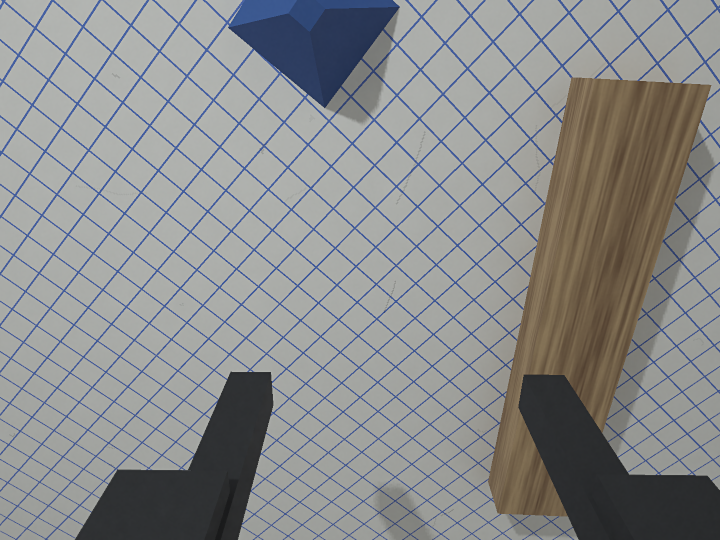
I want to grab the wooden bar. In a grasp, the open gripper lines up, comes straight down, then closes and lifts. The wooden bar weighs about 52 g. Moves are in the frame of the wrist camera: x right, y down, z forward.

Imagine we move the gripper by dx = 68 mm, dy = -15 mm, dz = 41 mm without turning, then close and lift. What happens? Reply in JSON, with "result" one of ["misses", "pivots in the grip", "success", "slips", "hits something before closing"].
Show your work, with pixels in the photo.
Open fingertips: (482, 317) and (670, 319)
Their height above the table: 5 mm
Way in: clear.
The fingers overlap it by 12 mm from their tips.
Width at the pads: 32 mm
Once gripped, the pads press on it head-on.
Weight: about 52 g
Center of mass: (574, 328), 2 mm horizontally from the middle of where it's gripped
The pads can hold that.
Answer: {"result": "success"}
